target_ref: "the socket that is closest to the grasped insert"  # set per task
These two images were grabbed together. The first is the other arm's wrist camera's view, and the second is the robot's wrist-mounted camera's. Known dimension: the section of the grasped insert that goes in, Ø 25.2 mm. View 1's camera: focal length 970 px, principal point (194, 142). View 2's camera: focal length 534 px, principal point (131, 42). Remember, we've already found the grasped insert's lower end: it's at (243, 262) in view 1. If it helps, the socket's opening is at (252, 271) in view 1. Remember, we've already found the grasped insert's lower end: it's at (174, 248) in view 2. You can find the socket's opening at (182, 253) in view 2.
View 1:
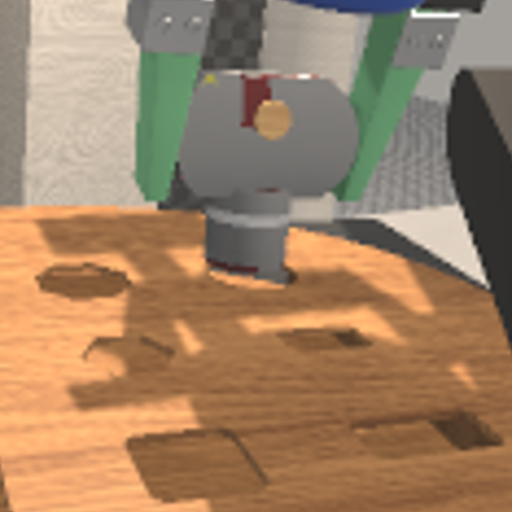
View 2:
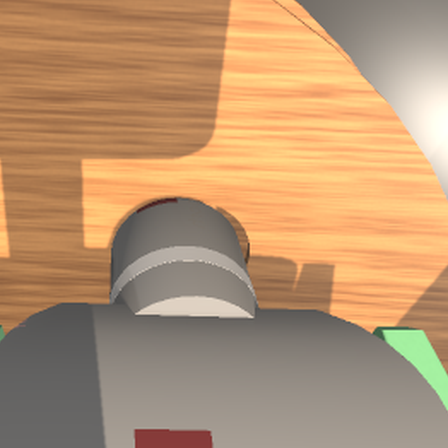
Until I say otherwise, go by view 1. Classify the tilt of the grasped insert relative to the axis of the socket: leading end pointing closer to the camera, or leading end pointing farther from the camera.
Closer
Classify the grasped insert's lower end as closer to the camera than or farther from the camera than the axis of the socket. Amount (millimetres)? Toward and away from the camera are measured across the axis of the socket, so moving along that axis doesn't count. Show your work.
View 1: leading end at (243, 262), socket at (252, 271)
View 2: leading end at (174, 248), socket at (182, 253)
Let g be the gap along the axis, d the offset away from view 1's camera, and s the offset to the right in view 1
s ≈ -2.9 mm
In view 1 it looks 2.6 mm out along the axis: 0.94 g + 0.35 d = 2.6
In view 2 it looks -0.9 mm out along the axis: 0.71 g - 0.59 d + 0.39 s = -0.9
Solving: g = 2.0 mm, d = 2.0 mm
=> 2.0 mm farther
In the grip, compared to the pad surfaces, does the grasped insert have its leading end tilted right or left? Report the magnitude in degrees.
0 degrees
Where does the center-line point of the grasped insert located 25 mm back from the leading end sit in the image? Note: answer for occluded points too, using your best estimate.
(251, 182)
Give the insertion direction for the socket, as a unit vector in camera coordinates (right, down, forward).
[-0.08, 0.97, 0.23]
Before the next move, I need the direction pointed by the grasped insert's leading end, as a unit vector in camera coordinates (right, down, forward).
[-0.08, 0.99, 0.14]
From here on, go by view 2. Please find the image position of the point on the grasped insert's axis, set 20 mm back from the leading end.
(185, 333)
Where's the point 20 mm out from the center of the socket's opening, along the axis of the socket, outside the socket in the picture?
(189, 342)
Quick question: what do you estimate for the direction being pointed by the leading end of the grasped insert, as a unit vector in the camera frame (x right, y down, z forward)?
[-0.01, -0.33, 0.94]
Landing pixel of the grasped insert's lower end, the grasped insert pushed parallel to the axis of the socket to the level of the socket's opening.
(174, 241)
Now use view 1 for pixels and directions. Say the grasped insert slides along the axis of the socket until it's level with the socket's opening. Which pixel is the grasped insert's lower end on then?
(243, 268)
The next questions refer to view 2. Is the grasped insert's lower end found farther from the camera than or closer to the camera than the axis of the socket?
Closer
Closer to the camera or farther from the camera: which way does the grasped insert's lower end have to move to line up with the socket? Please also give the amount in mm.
3.2 mm farther
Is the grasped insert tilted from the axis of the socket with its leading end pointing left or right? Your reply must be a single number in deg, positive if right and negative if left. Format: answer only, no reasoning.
-2
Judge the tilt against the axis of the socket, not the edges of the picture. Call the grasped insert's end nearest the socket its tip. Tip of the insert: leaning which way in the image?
Left
